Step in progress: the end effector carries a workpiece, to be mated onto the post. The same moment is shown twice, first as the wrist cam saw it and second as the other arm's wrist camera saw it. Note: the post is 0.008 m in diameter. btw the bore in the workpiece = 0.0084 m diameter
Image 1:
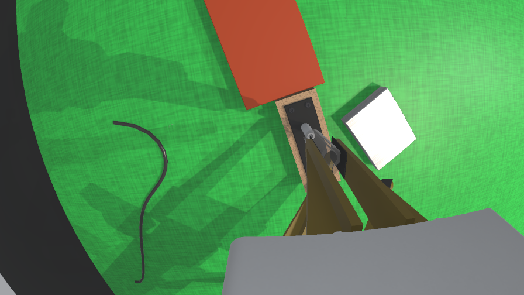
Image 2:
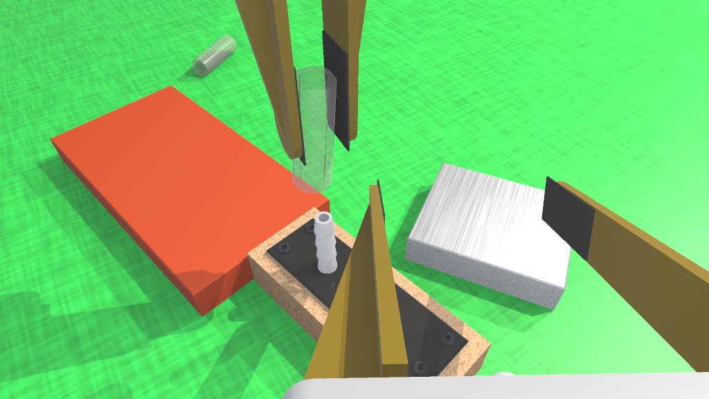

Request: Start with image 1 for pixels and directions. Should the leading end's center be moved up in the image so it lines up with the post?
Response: no

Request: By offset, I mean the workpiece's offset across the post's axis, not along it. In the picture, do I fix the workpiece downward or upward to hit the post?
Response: Fix it downward in the picture.
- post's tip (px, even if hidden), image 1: (311, 136)
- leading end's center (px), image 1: (313, 138)
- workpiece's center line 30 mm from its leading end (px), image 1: (325, 152)
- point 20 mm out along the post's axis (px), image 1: (315, 144)
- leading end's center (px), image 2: (312, 180)
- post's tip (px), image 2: (323, 217)
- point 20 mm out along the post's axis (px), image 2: (320, 177)
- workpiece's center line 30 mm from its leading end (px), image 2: (313, 105)
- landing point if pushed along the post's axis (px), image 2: (315, 212)
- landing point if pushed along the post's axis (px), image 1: (309, 132)
